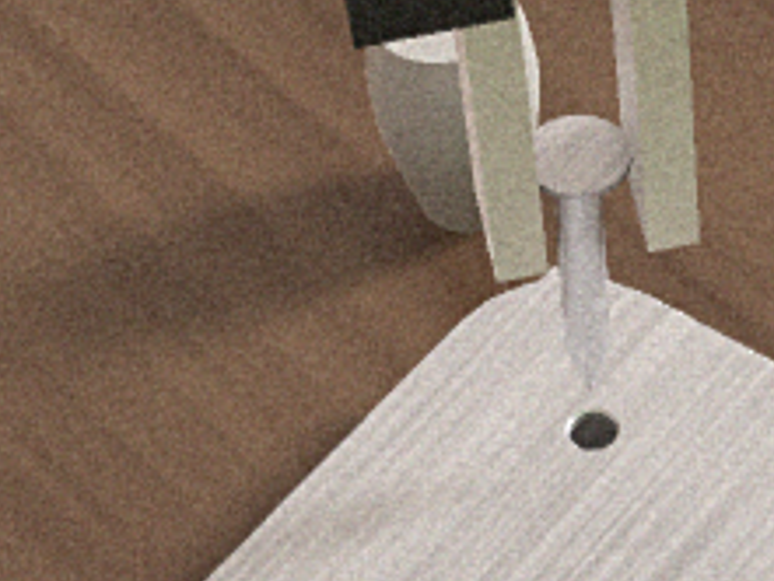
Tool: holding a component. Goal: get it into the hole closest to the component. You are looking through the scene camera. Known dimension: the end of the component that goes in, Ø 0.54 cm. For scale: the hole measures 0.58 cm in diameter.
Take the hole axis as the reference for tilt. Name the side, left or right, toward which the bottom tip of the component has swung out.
left

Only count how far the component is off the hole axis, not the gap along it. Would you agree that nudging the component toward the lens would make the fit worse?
Yes

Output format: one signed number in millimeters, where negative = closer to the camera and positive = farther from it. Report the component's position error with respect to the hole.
-2

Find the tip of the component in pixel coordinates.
(588, 387)

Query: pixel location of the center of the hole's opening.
(592, 429)

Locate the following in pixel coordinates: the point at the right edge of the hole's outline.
(616, 426)

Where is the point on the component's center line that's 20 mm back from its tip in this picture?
(583, 275)

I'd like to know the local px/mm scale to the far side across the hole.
6.5

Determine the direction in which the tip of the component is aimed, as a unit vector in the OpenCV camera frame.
[0.00, 0.68, 0.74]

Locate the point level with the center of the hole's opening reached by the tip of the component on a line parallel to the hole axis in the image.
(595, 441)

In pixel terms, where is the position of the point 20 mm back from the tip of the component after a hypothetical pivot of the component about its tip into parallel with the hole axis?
(575, 276)

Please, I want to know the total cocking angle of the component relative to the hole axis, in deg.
3
